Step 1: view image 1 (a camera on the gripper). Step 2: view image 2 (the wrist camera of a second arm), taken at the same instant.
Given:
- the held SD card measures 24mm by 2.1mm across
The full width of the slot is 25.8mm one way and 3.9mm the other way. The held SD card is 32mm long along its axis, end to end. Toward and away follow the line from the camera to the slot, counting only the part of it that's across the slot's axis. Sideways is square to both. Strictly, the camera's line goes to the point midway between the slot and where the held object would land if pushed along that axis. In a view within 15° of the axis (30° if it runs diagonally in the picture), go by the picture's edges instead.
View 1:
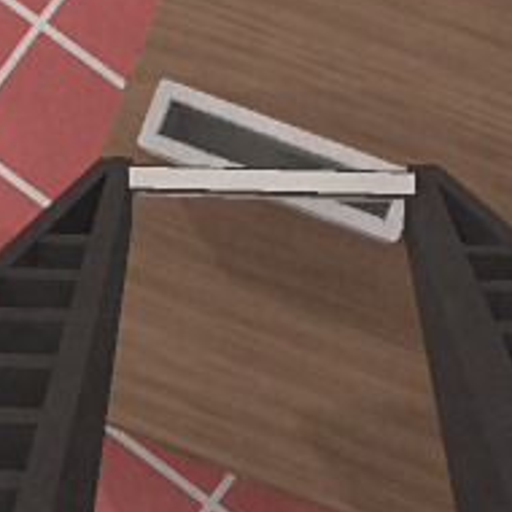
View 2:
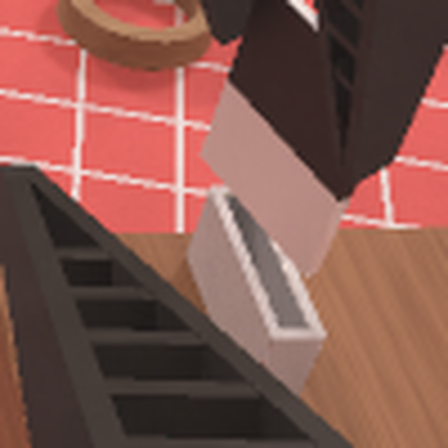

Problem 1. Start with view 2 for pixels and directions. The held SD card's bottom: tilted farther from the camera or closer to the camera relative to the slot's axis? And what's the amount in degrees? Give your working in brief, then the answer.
If it were straight, the held SD card would be seen about 50° from end-on
It's seen about 47° from end-on
Its back end leans 50 - 47 = 3° closer to the camera, so its bottom points farther from the camera
Answer: Farther, 3°
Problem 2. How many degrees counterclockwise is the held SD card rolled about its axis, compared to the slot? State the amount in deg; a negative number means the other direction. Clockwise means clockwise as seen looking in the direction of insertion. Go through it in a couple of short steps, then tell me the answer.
Across its bottom, its midline runs from x=205, y=154 to x=310, y=276
Matched to the slot, that would run from x=231, y=149 to x=283, y=281
So it's rolled about 19° counterclockwise
Answer: 19
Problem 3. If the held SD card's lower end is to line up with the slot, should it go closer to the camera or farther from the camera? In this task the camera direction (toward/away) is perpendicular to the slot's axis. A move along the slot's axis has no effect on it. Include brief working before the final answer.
Bottom at x=256, y=213, slot at x=265, y=258
Gap along the axis ≈ 8.7 mm
Pushed straight in, it lands at x=239, y=258
Its miss has a component of 9.0 px closer to the camera
Scale that way ≈ 4.82 px/mm
Offset = 9.0 / 4.82 = 1.9 mm
Answer: Farther
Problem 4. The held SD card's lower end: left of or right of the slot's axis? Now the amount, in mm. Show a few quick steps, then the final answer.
Bottom at x=256, y=213, slot at x=265, y=258
Gap along the axis ≈ 8.7 mm
Pushed straight in, it lands at x=239, y=258
Its miss has a component of 24.4 px left
Scale that way ≈ 7.5 px/mm
Offset = 24.4 / 7.5 = 3.3 mm
Answer: Left, 3.3 mm
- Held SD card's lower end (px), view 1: x=262, y=187
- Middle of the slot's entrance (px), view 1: x=278, y=159
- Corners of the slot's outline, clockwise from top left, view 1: x=171, y=99, x=399, y=185, x=386, y=220, x=158, y=134
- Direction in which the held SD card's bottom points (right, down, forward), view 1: [0.03, 0.00, 1.00]
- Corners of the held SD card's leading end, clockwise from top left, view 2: x=199, y=156, x=211, y=152, x=317, y=274, x=304, y=278
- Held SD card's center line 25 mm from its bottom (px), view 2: x=311, y=76
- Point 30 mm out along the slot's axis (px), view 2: x=330, y=91
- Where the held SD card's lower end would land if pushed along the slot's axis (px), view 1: x=264, y=192
